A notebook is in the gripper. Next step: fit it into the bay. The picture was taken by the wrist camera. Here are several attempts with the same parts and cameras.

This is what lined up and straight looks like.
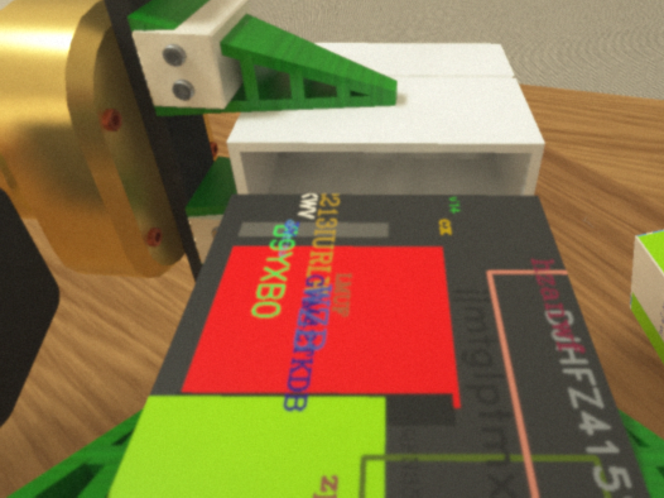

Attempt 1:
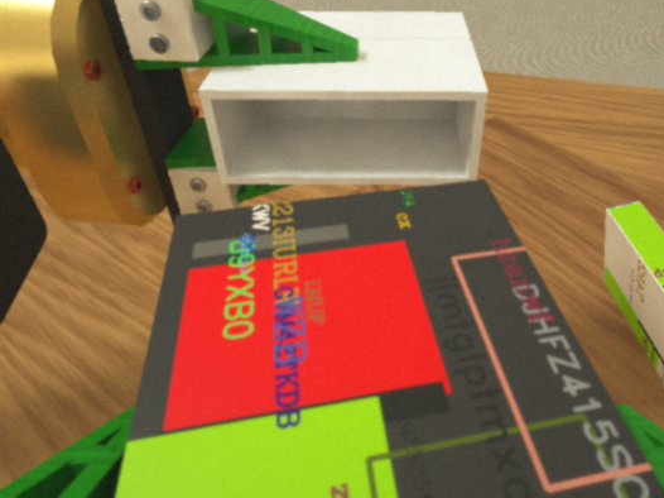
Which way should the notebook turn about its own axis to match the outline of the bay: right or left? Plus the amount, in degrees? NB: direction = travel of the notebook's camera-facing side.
0 degrees
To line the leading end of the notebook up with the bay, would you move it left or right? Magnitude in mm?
1 mm left
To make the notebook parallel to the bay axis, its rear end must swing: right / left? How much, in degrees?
11 degrees left
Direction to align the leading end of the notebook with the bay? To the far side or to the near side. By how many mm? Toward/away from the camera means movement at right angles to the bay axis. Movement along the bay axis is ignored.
4 mm to the near side
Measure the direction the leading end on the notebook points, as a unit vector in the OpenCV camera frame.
[-0.19, -0.58, 0.79]

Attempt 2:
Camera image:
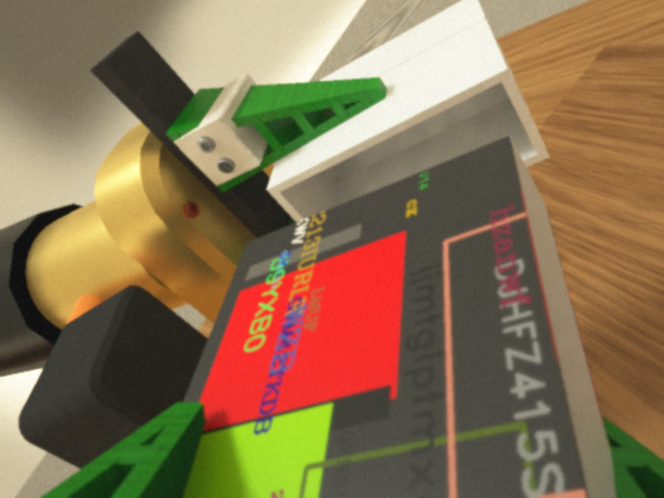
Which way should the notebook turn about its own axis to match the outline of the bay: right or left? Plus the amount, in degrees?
0 degrees
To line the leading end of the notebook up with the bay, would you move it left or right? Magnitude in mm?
4 mm right
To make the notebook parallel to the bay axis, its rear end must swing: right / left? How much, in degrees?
4 degrees right
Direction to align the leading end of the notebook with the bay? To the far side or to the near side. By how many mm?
6 mm to the far side
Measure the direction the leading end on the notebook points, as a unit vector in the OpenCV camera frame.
[0.06, -0.62, 0.78]

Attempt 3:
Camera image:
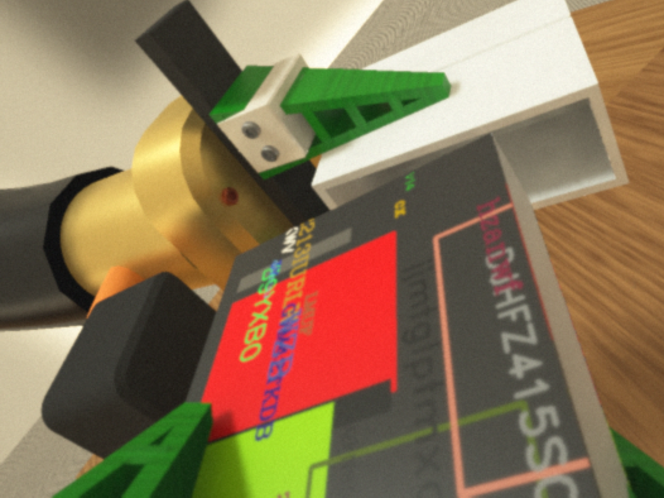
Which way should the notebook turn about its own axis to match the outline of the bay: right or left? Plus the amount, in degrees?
3 degrees right
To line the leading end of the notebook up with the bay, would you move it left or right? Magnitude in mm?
18 mm right
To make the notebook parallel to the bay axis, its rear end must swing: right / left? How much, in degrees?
6 degrees left
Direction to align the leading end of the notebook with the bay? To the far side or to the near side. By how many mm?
0 mm
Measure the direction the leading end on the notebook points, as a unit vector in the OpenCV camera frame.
[0.00, -0.59, 0.81]

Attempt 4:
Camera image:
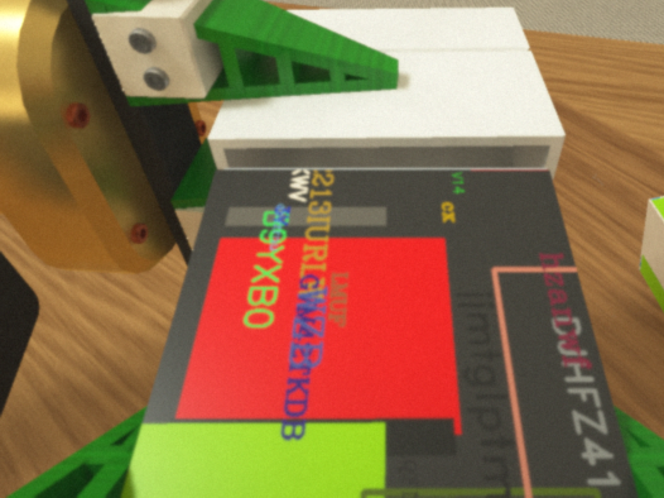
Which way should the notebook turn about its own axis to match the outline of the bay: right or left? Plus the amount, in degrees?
1 degree left
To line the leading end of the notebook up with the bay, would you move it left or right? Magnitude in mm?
1 mm right
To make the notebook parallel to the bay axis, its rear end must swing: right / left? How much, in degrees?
0 degrees
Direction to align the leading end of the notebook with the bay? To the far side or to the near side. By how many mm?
3 mm to the far side
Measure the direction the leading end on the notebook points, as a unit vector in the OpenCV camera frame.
[0.00, -0.76, 0.65]

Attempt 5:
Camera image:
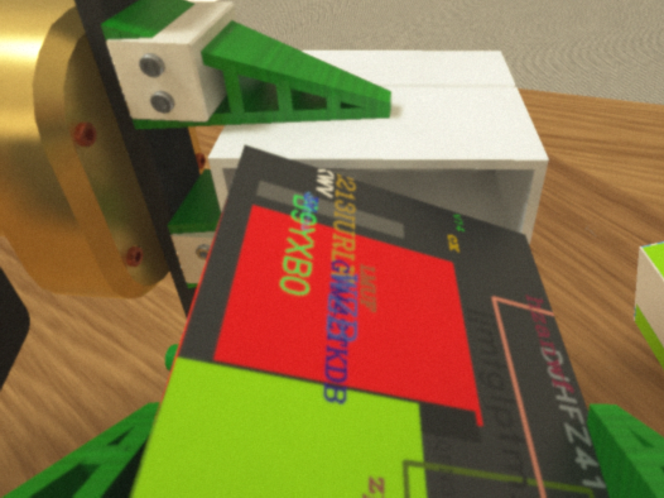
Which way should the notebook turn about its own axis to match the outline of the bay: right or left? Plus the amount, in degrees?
24 degrees left
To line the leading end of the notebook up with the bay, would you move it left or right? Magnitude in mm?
0 mm
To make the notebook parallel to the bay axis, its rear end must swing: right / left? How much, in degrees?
3 degrees left
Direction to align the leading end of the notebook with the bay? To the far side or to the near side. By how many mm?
0 mm
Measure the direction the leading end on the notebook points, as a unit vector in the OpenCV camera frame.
[-0.04, -0.62, 0.78]

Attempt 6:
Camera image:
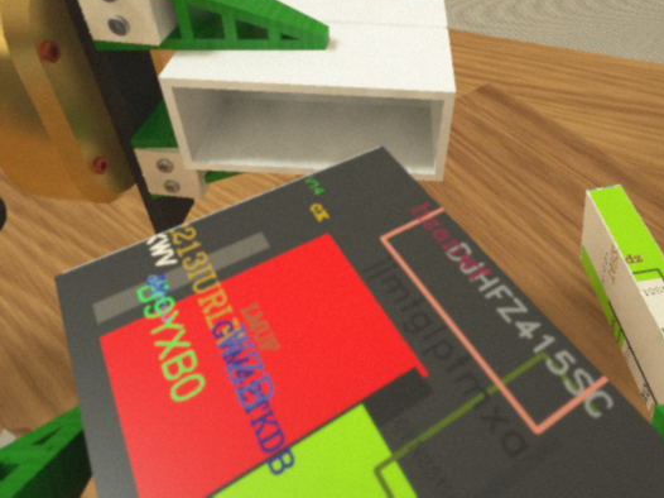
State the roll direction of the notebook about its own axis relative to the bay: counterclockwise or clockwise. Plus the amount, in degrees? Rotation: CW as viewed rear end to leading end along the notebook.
2 degrees counterclockwise
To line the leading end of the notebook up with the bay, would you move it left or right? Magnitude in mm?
7 mm right
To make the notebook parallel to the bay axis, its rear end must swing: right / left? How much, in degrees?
33 degrees left
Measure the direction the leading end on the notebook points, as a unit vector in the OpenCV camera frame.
[-0.54, -0.58, 0.61]
